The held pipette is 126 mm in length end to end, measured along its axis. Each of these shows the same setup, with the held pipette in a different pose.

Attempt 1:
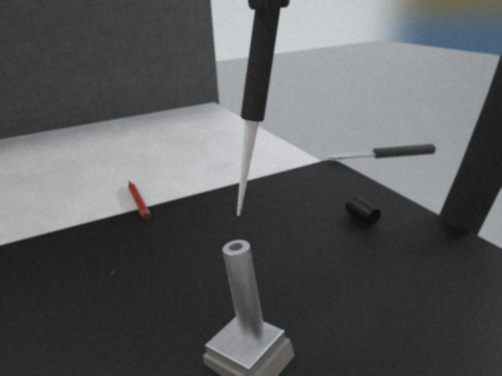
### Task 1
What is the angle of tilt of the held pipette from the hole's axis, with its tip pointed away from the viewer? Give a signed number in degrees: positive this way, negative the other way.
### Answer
-6
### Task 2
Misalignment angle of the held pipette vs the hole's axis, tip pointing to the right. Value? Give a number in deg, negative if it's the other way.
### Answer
-17
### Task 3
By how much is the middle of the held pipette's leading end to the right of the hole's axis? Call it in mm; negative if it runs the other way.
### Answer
4.8
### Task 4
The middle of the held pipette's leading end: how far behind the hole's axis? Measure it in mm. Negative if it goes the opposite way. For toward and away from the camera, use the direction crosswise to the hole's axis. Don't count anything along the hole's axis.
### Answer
1.4
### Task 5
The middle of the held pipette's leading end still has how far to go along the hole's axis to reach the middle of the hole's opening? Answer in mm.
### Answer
19.3 mm

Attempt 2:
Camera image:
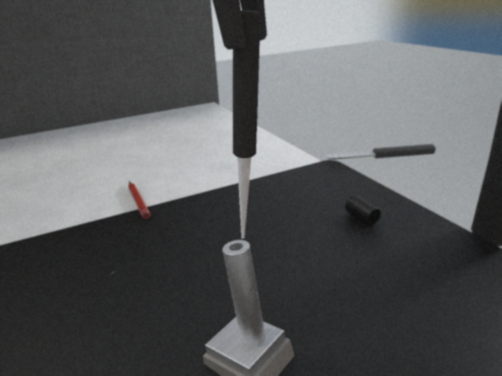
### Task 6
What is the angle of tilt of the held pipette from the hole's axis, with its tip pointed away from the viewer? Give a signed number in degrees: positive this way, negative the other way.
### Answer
7
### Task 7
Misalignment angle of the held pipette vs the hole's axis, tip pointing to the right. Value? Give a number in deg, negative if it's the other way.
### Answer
-9
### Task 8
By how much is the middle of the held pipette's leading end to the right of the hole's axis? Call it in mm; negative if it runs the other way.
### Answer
5.1
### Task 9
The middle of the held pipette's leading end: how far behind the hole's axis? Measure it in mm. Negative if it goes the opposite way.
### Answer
6.5
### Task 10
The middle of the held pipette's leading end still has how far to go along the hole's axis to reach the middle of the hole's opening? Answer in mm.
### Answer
1.5 mm

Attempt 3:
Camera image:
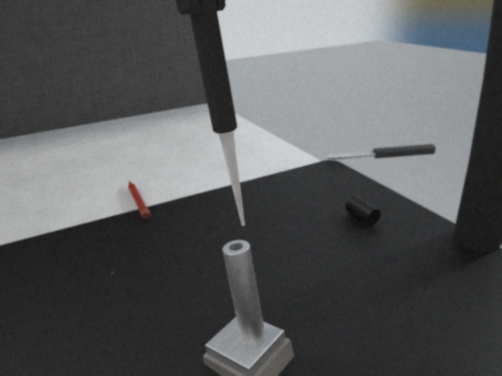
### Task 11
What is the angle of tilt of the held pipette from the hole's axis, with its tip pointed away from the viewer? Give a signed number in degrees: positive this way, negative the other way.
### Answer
-2
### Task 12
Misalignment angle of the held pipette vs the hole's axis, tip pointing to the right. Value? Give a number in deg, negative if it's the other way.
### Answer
1
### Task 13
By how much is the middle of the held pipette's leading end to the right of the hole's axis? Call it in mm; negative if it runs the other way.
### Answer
6.4
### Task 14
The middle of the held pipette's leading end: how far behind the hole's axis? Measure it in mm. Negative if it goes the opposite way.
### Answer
-5.5
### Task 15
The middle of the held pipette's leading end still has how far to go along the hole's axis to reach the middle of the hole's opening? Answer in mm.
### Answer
15.9 mm

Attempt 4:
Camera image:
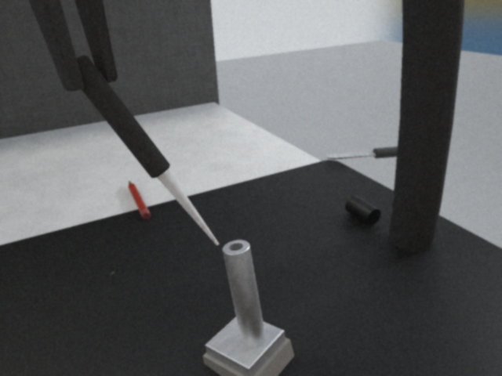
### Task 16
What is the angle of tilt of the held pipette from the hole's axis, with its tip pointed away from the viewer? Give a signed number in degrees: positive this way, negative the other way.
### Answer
-5
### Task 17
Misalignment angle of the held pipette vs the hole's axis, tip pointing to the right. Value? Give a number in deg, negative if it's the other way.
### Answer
24
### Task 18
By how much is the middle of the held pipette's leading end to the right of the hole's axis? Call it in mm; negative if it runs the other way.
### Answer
-10.3
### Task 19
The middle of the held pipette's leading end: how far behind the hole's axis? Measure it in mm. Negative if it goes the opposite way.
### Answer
6.5
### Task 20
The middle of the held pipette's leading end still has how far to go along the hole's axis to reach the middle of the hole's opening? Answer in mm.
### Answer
0.5 mm

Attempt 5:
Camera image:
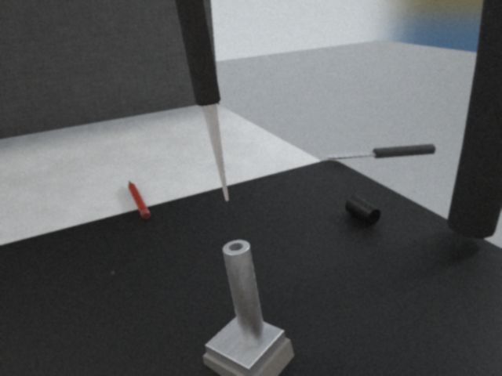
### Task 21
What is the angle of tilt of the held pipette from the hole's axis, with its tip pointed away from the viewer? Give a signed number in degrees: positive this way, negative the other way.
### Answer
0
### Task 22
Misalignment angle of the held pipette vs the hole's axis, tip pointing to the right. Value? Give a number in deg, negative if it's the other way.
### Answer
0
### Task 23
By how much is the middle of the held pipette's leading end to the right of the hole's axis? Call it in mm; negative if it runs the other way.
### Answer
0.0
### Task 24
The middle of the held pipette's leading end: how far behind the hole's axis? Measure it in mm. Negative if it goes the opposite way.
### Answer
0.0
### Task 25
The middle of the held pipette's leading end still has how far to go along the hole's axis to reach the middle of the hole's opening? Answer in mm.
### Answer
30.3 mm

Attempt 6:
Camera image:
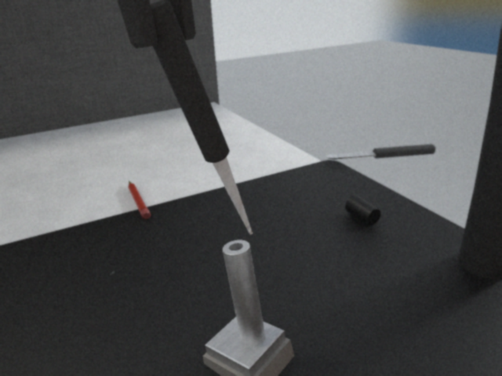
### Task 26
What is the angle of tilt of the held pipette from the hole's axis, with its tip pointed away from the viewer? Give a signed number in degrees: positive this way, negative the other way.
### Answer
15
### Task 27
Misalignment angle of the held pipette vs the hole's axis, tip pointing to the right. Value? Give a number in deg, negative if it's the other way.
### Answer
10
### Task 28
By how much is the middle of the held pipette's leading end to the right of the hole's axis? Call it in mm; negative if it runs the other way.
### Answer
9.9
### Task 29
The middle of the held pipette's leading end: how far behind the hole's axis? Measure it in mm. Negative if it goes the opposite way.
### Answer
-7.4
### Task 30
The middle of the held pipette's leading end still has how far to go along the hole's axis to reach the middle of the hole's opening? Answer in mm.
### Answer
10.9 mm

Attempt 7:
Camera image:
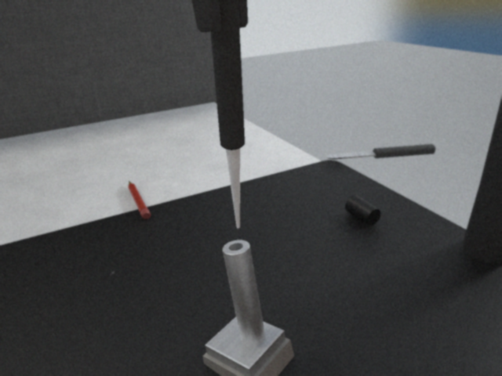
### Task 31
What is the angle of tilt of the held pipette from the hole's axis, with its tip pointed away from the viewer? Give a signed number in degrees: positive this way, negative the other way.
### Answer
13
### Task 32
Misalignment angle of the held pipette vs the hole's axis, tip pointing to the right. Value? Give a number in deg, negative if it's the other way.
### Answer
-5
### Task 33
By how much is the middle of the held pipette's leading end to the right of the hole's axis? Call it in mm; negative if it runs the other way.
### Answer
3.4
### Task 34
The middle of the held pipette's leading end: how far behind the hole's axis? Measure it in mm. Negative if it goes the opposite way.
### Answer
4.1
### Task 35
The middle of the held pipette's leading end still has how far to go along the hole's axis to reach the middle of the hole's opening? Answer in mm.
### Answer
10.2 mm

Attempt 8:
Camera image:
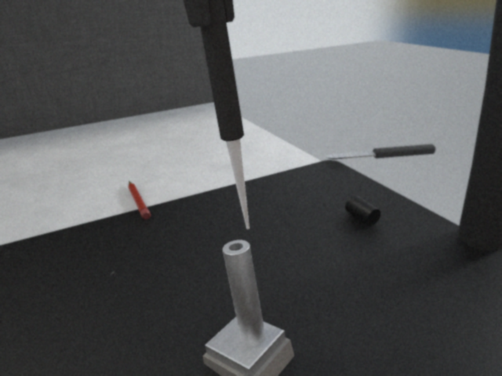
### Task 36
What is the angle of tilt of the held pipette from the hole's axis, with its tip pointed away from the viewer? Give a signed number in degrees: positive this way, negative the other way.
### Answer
0
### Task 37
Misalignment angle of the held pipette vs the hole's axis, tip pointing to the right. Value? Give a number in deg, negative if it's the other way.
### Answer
0
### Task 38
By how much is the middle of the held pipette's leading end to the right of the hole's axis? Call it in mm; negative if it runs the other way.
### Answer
8.8
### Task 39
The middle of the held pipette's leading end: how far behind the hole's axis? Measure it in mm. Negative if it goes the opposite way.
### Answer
0.7
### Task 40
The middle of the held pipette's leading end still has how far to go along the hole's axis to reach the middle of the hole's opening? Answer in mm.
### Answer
10.1 mm
